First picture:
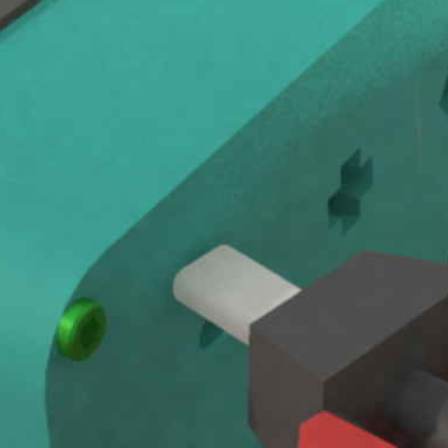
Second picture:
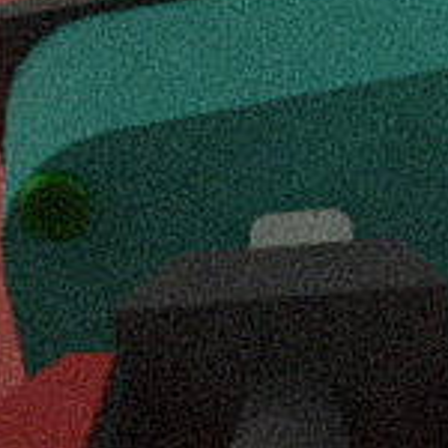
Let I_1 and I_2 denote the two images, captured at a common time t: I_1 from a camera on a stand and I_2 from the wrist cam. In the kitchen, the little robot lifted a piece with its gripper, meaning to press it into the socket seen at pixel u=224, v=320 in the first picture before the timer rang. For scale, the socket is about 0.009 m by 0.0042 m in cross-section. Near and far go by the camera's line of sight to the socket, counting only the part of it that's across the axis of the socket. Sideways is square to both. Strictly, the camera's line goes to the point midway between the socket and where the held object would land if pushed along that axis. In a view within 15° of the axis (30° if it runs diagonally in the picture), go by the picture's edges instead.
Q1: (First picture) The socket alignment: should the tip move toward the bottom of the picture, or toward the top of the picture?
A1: down
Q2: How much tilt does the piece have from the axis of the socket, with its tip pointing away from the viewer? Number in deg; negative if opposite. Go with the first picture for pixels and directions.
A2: 7
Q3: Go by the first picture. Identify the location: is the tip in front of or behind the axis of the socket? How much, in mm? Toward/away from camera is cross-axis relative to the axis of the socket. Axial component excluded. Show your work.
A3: The first picture: tip at [200, 271], socket at [224, 320]
The second picture: tip at [301, 230], socket at [371, 321]
Let g be the gap along the axis, d the offset away from the first picture's camera, and s the offset downward in the first picture
s ≈ -3.9 mm
In the first picture it looks -4.1 mm out along the axis: 0.9 g + 0.44 d = -4.1
In the second picture it looks -2.4 mm across the axis (right is positive): 0.51 d - 0.86 s = -2.4
Solving: g = 1.0 mm, d = -11.3 mm
So: in front, 11.3 mm
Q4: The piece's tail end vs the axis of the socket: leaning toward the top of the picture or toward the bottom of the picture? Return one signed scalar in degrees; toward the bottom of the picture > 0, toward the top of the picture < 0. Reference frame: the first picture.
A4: 9
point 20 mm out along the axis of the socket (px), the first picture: [385, 384]
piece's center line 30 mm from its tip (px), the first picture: [424, 410]
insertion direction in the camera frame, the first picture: [-0.80, -0.26, 0.54]
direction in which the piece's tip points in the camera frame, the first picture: [-0.67, -0.37, 0.64]
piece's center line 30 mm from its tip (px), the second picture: [290, 431]
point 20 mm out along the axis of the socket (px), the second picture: [423, 439]
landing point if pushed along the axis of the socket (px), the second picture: [300, 226]
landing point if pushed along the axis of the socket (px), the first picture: [193, 268]
